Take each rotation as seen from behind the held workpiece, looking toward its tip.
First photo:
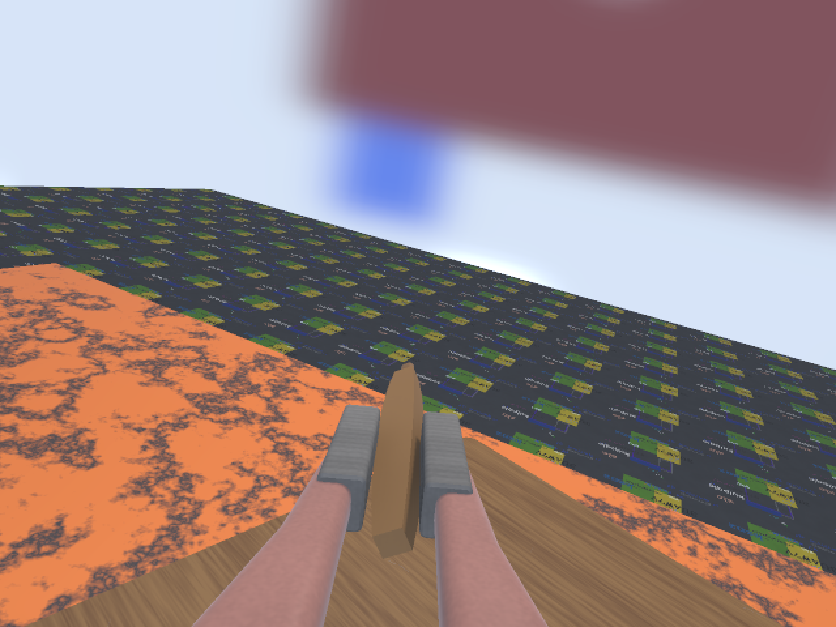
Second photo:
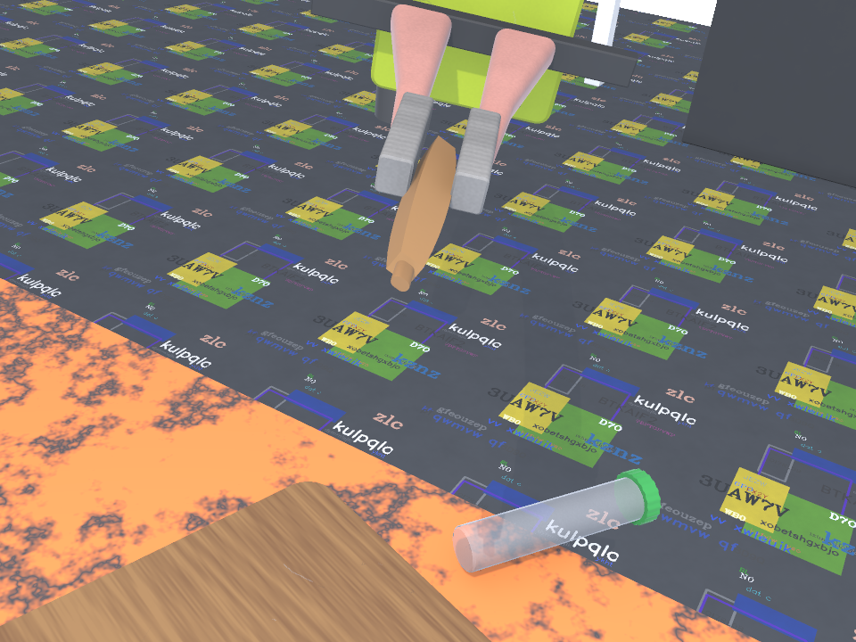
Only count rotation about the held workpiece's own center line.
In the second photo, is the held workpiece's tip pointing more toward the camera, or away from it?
toward
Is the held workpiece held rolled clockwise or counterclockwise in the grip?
counterclockwise
